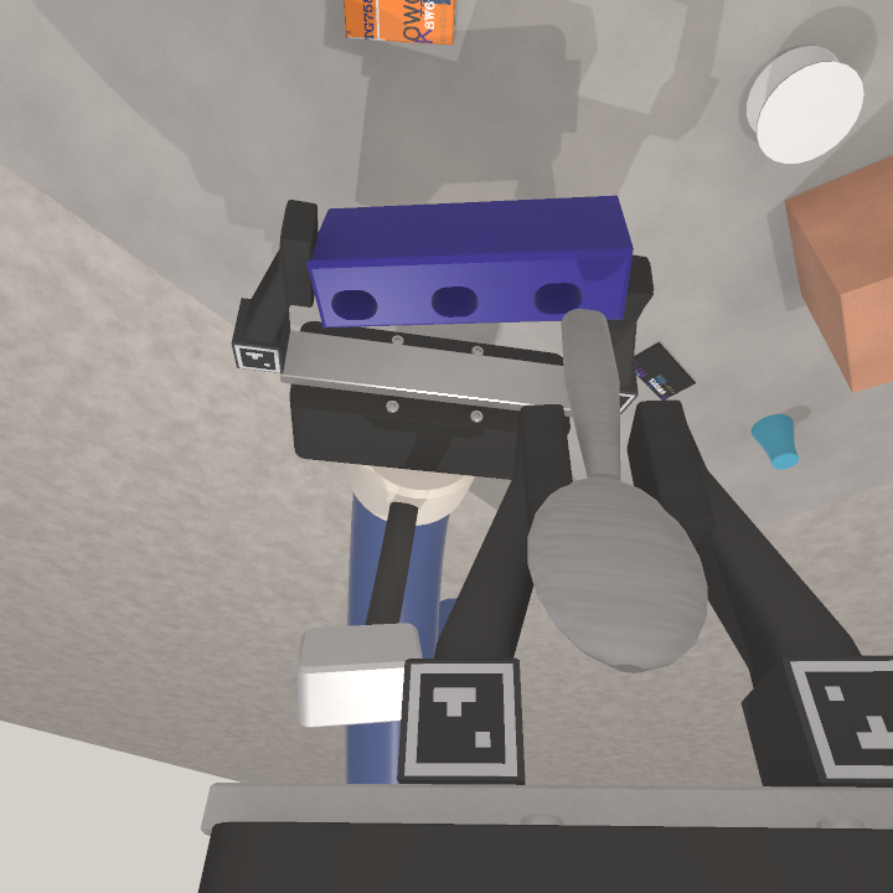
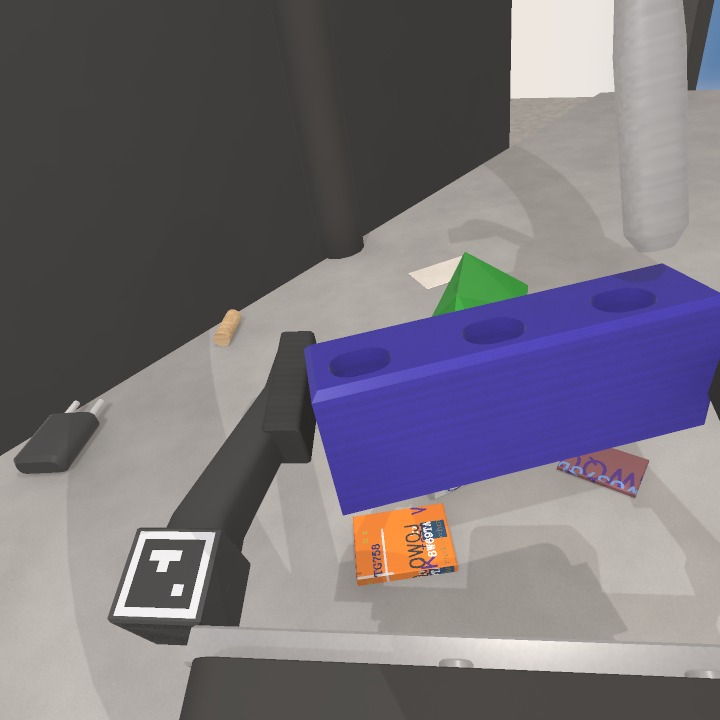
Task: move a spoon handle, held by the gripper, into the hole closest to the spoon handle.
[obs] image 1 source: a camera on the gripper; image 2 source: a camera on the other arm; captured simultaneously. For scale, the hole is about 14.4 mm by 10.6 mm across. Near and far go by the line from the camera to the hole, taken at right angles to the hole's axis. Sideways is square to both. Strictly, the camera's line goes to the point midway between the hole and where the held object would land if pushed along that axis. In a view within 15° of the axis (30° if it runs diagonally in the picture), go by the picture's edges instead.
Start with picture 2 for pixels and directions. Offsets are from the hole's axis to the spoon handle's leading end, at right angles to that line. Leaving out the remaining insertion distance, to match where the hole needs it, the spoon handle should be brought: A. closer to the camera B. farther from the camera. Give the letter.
A

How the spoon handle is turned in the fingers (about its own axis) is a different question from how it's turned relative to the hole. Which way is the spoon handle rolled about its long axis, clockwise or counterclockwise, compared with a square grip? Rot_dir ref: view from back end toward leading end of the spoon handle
clockwise

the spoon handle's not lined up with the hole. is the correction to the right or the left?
to the left

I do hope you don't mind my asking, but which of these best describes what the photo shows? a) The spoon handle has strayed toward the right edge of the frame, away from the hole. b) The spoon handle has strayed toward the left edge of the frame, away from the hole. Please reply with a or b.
a

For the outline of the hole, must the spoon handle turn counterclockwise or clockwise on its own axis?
counterclockwise

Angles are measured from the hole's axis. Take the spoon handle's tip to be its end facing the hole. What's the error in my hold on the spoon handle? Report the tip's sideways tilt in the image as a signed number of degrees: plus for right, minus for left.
9°

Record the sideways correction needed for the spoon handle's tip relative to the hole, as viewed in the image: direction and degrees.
Left, 9°

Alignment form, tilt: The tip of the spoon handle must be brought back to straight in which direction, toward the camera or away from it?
The tip must be brought back 7° away from the camera.

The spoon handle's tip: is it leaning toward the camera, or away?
toward
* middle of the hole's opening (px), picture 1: (558, 298)
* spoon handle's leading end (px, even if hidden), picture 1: (583, 319)
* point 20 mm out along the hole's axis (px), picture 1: (562, 338)
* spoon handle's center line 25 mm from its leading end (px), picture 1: (588, 357)
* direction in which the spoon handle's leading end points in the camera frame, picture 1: [0.12, -0.56, 0.82]
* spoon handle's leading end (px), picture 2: (656, 247)
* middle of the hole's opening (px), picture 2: (622, 299)
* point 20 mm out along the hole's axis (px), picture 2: (633, 213)
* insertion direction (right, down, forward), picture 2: [0.17, 0.83, 0.53]
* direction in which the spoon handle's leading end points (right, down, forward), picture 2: [0.25, 0.90, 0.36]
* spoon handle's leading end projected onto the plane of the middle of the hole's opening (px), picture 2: (649, 293)
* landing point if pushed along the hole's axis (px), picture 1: (580, 298)

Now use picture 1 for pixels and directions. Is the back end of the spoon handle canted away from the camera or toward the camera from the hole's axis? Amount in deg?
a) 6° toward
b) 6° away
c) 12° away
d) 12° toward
d

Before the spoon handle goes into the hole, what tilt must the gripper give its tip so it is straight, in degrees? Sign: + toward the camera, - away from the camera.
+12°
